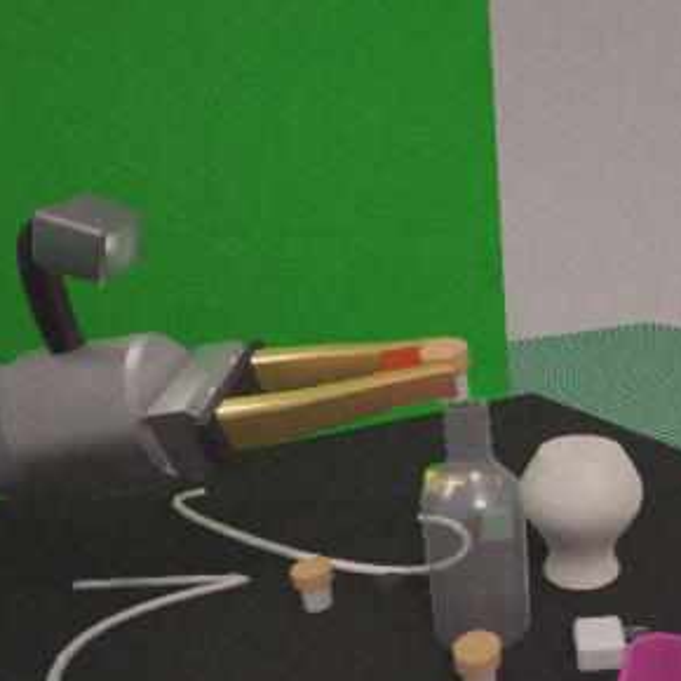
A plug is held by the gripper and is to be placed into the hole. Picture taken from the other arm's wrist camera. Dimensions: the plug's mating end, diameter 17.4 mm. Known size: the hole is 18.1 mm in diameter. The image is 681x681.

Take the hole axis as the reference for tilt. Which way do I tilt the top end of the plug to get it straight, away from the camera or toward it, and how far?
Away from the camera, 12 degrees
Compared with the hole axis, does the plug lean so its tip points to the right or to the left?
right
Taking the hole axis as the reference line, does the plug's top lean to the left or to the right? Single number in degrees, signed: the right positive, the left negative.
-7
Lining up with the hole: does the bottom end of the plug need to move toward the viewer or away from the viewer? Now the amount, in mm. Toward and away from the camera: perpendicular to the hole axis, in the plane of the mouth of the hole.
Unclear from this view: somewhere between 17.0 mm toward and 2.0 mm away. A closer look or another angle would help.
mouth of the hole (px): [465, 403]
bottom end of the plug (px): [454, 396]
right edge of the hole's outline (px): [482, 402]
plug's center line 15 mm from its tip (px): [448, 370]
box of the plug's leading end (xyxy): [438, 388, 469, 403]
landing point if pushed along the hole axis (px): [454, 402]
